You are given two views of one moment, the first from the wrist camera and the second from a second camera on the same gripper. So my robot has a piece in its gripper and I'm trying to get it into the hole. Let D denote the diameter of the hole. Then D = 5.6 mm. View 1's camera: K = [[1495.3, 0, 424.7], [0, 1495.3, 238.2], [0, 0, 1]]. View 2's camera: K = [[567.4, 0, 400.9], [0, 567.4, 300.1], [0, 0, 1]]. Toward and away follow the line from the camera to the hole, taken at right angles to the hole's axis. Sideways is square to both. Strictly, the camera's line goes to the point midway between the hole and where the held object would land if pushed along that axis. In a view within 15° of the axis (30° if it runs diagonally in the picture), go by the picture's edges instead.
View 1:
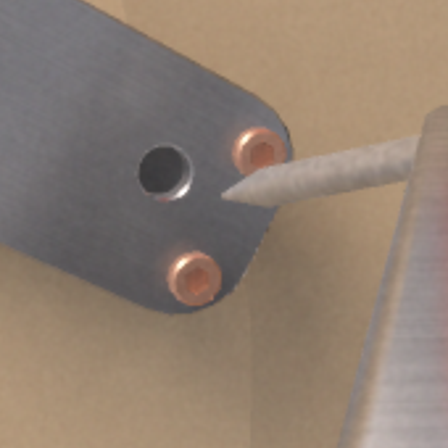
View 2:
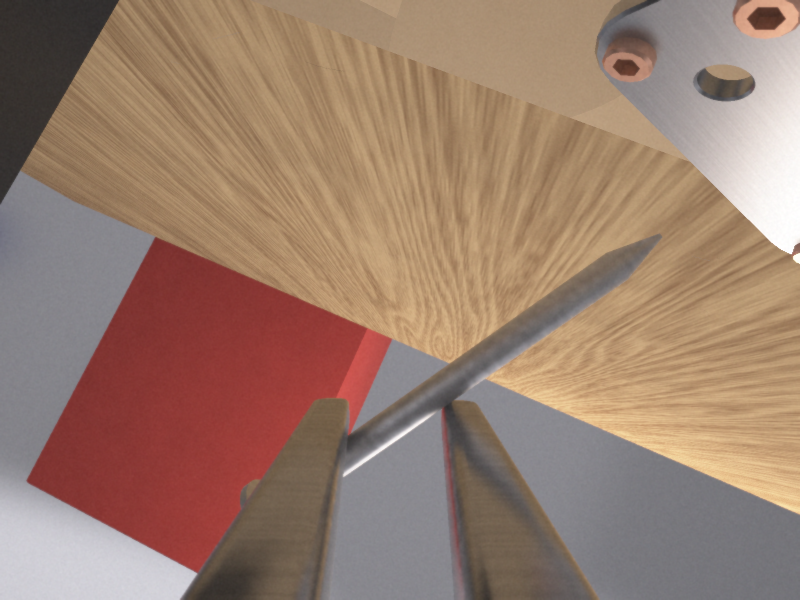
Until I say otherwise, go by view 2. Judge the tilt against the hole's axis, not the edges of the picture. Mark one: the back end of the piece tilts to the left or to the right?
left

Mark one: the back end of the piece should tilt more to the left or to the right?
right

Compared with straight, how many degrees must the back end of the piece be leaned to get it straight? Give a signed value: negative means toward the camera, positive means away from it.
-5°

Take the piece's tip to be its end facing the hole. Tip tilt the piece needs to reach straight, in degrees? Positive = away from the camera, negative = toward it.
+5°

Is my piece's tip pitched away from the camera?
No.
